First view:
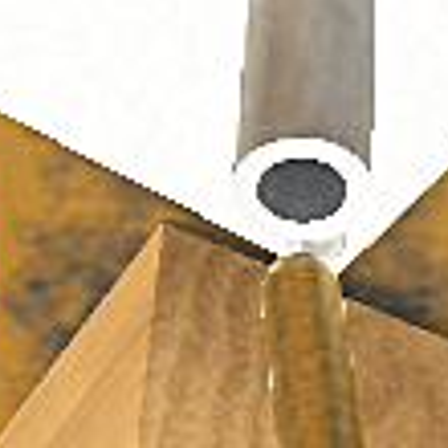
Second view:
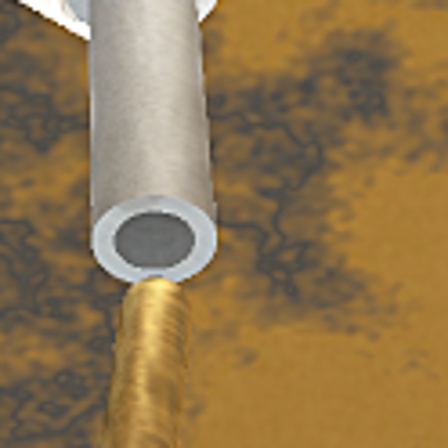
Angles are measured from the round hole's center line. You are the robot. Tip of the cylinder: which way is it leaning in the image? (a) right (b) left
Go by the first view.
b
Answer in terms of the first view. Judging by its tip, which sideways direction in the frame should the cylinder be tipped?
Right
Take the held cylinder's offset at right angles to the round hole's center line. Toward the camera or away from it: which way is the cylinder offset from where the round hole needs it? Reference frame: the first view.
Away
